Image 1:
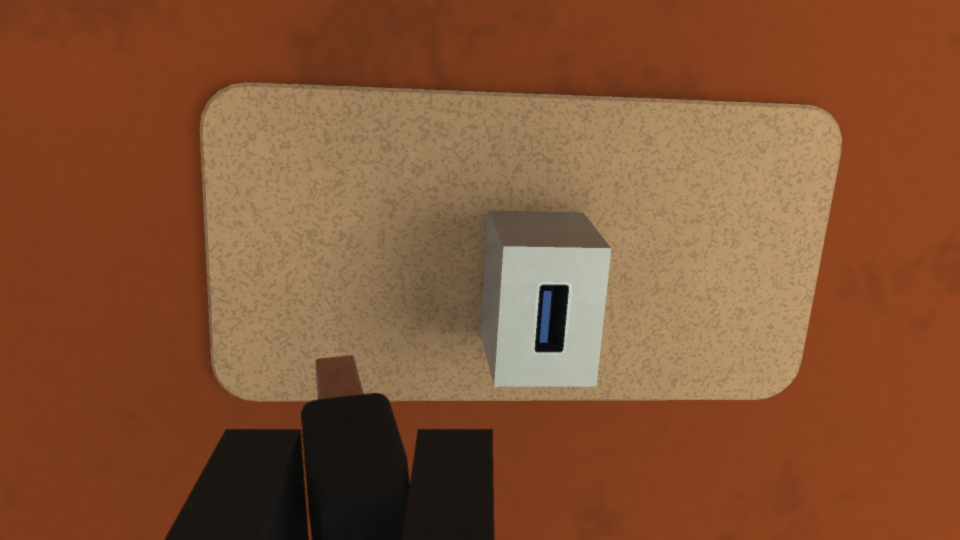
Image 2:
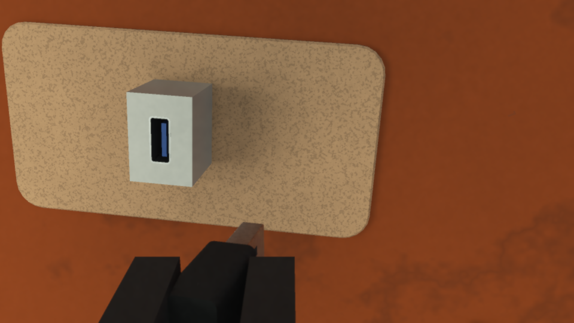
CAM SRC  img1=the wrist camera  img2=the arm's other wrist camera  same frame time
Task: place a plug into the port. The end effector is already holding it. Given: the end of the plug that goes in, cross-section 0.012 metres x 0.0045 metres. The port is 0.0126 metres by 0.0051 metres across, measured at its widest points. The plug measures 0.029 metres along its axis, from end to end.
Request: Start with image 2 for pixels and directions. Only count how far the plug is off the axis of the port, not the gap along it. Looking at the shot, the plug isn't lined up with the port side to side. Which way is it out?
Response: Right
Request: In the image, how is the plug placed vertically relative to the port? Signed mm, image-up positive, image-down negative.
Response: -9.4 mm
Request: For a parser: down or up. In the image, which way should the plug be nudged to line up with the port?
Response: up
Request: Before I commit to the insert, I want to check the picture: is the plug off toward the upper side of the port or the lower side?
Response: It's off toward the lower side in the picture.
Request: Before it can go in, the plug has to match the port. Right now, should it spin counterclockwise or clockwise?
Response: clockwise
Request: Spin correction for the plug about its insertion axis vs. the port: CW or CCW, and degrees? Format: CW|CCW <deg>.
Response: CW 3
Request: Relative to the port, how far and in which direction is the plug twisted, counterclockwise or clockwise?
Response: It's twisted 3° counterclockwise.
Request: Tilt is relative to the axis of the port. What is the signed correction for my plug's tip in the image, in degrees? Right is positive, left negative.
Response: -8°
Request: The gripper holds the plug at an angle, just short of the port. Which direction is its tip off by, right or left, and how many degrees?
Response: Right, 8 degrees
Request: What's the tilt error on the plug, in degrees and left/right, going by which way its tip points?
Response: 8° right
